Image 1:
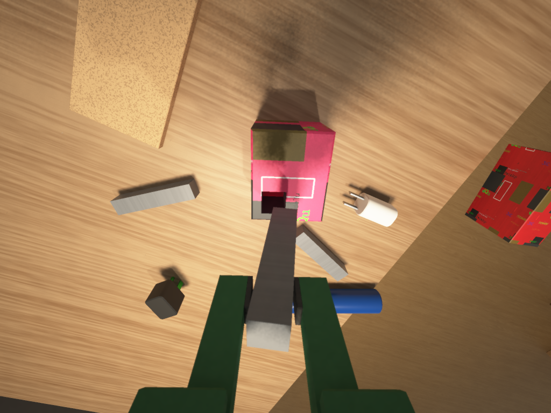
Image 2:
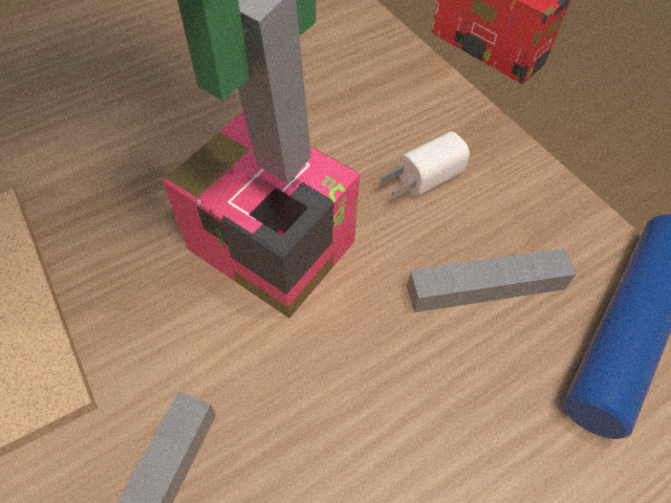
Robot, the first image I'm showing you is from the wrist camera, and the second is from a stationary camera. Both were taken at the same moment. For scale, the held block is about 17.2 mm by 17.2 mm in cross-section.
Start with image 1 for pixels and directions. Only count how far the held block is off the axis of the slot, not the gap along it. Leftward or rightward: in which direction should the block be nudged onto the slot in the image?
Leftward

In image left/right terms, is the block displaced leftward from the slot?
No

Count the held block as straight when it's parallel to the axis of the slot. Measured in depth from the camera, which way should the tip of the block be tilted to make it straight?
Away from the camera

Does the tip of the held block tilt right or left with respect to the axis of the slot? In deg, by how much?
7 deg right

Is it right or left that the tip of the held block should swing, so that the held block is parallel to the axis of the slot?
Left
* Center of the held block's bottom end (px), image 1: [284, 218]
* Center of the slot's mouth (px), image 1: [273, 203]
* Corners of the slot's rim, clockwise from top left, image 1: [261, 191], [286, 192], [285, 214], [261, 213]
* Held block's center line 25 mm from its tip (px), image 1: [281, 238]
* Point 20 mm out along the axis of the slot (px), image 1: [273, 214]
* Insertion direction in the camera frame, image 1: [-0.01, -0.45, 0.89]
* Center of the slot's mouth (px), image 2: [278, 211]
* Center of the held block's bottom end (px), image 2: [284, 161]
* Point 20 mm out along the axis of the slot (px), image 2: [275, 184]
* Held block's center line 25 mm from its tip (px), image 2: [277, 125]
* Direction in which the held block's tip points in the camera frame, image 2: [0.02, 0.44, 0.90]
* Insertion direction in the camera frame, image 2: [-0.02, 0.54, 0.84]
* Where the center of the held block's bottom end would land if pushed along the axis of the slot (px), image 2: [287, 199]
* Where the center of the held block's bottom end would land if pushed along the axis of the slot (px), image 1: [283, 202]

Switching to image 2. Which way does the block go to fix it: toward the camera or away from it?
Toward the camera, 6.6 mm.

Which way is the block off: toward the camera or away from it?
Away from the camera, 6.6 mm.
